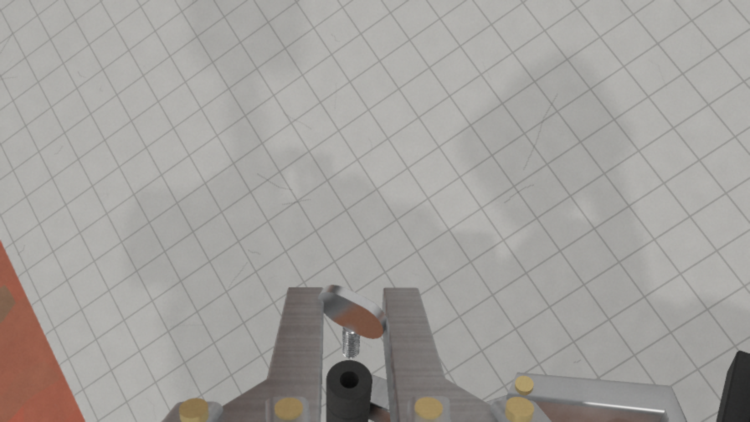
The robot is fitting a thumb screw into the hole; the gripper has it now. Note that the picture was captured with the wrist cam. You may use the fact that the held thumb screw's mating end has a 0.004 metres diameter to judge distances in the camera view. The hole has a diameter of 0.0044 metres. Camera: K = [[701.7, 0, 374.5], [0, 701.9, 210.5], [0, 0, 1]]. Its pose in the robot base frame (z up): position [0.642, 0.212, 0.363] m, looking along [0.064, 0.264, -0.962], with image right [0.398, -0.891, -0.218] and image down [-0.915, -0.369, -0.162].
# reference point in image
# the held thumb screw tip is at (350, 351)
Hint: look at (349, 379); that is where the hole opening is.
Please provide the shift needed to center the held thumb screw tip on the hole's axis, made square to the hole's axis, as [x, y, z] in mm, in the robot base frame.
[-1.2, -0.7, 0.8]
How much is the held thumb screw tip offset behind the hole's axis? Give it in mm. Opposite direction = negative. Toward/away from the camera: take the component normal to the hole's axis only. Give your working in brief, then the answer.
Leading end at (350, 351), hole at (349, 379)
Gap along the axis ≈ 10.1 mm
Pushed straight in, it lands at (349, 373)
Its miss has a component of 6.3 px away from the viewer
Scale that way ≈ 3.91 px/mm
Offset = 6.3 / 3.91 = 1.6 mm
Final answer: 1.6
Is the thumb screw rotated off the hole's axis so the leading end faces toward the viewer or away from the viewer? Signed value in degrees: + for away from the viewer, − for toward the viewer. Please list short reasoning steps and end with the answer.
If it were straight, the thumb screw would be seen about 30° from end-on
It's seen about 30° from end-on
Its back end leans 30 - 30 = 0°
Final answer: 0
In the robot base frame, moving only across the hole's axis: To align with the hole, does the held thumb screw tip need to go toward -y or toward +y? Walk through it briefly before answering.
Move to the right ≈ 0.0 mm, along [0.35, -0.90, -0.25]
Move away from the viewer ≈ -1.6 mm, along [0.74, 0.43, -0.52]
y: 0.0 × -0.9 + -1.6 × 0.43 = -0.7 mm
Final answer: -y
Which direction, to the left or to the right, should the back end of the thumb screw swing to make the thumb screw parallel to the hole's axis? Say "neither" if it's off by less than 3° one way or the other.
neither
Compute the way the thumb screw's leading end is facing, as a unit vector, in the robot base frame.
[-0.58, 0.00, -0.81]
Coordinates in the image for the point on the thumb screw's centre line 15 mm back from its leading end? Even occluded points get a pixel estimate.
(352, 313)
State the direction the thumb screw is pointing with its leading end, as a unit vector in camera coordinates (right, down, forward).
[-0.05, 0.66, 0.75]
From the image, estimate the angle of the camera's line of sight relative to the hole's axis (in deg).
28
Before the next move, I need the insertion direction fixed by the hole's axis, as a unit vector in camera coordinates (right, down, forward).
[-0.05, 0.66, 0.75]
